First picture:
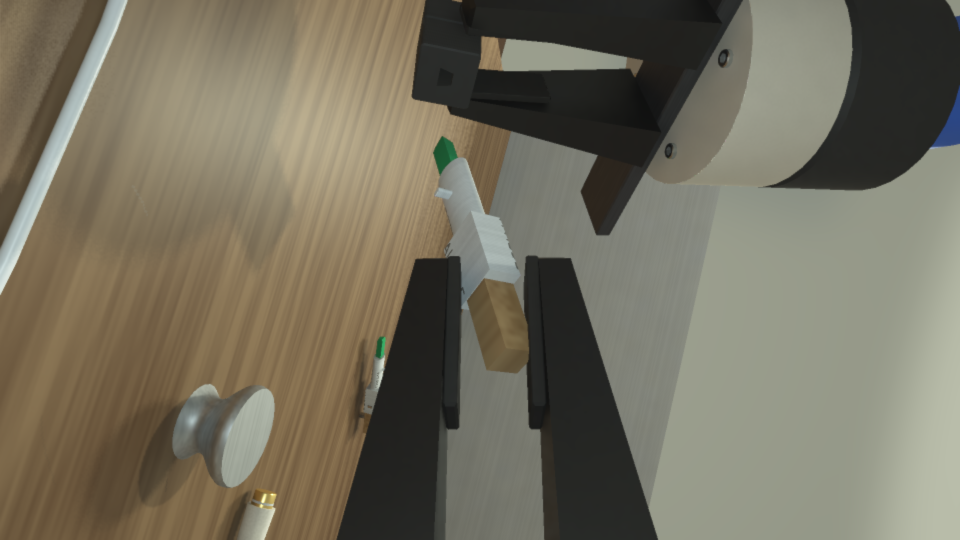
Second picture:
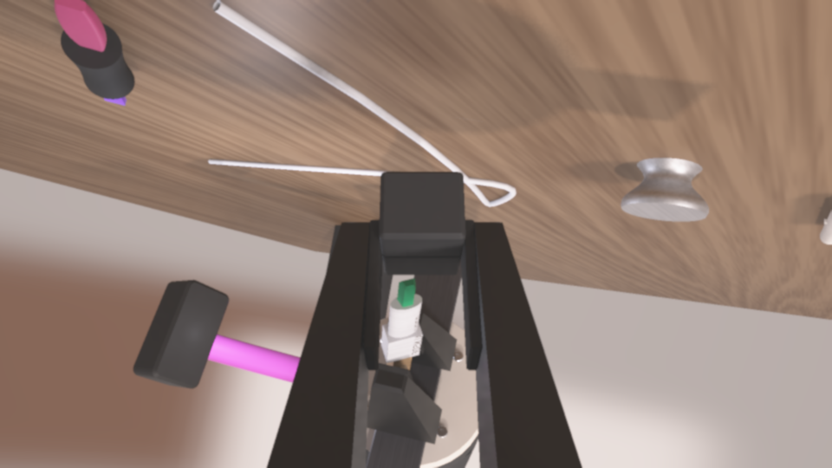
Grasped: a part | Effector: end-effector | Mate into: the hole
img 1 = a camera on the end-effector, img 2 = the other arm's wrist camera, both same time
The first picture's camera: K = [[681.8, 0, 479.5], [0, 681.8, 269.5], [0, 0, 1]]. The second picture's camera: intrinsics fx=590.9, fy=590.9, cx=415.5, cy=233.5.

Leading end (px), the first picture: (442, 142)
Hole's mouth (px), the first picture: (445, 78)
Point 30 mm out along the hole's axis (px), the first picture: (440, 155)
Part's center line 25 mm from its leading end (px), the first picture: (466, 217)
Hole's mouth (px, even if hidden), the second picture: (421, 245)
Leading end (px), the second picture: (408, 282)
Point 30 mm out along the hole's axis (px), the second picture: (420, 283)
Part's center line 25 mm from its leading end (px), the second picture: (403, 322)
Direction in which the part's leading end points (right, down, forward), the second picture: [0.08, -0.59, -0.80]
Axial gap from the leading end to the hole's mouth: 29.3 mm
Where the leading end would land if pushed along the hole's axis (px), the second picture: (407, 245)
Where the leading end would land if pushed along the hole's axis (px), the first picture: (447, 67)

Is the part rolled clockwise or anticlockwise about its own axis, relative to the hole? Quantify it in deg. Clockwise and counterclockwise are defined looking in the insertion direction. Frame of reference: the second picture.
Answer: Clockwise, 17 deg

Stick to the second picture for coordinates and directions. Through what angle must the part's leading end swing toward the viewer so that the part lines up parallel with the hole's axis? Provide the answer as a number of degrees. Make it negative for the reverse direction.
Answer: +13

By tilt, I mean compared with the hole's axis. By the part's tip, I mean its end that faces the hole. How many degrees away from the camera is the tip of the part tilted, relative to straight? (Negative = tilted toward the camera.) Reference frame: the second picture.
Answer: 13°

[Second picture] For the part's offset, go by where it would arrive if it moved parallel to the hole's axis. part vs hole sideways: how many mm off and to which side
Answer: 3.4 mm, left

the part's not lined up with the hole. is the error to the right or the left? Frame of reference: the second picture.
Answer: to the left

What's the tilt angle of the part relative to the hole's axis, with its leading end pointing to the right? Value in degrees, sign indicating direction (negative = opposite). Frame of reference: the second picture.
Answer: +5

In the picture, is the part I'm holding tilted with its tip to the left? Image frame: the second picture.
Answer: No

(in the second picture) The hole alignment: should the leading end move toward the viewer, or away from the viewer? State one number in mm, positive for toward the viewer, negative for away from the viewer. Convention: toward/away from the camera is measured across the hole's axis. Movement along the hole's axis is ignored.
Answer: +0.1

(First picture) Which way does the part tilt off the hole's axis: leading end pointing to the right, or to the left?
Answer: Left

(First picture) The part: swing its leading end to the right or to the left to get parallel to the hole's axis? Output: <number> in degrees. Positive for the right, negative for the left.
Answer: +14
